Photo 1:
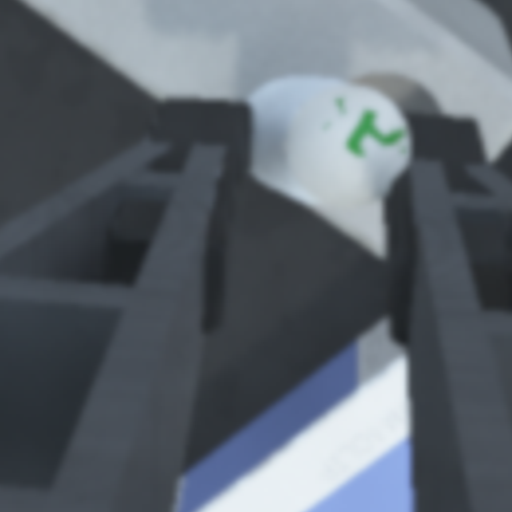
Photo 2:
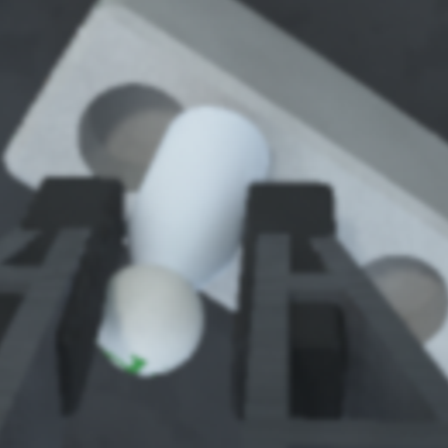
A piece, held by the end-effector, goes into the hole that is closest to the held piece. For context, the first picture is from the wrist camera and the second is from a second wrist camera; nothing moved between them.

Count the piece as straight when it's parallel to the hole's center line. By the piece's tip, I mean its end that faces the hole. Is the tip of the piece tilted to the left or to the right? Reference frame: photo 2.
The tip is tilted to the right.
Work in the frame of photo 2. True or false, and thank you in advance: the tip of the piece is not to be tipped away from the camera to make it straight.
False
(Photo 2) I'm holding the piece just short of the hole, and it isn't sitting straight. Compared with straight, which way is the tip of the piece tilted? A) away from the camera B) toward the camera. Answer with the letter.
B
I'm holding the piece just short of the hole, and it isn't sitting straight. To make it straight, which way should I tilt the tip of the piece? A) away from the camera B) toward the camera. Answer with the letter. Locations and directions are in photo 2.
A
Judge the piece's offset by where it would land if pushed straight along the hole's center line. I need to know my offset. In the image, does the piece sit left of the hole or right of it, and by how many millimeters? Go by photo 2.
Right of it, 10 mm
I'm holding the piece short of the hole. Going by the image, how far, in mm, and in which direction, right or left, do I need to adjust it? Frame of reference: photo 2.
10 mm, left
